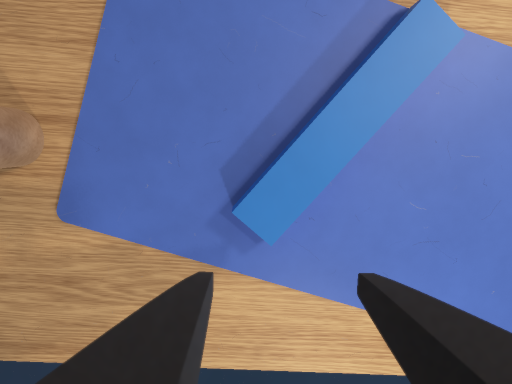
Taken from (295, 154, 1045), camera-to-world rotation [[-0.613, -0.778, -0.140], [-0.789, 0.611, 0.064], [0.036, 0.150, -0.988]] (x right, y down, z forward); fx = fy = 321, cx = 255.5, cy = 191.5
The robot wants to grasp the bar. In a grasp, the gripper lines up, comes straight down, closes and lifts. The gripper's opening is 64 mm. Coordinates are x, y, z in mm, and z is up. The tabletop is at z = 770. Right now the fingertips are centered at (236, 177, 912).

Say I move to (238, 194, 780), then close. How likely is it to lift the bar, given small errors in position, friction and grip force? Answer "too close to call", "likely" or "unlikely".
unlikely

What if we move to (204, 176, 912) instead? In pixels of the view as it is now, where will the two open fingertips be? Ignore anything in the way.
(260, 333) and (399, 333)

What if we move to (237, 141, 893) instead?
(271, 220) and (400, 222)
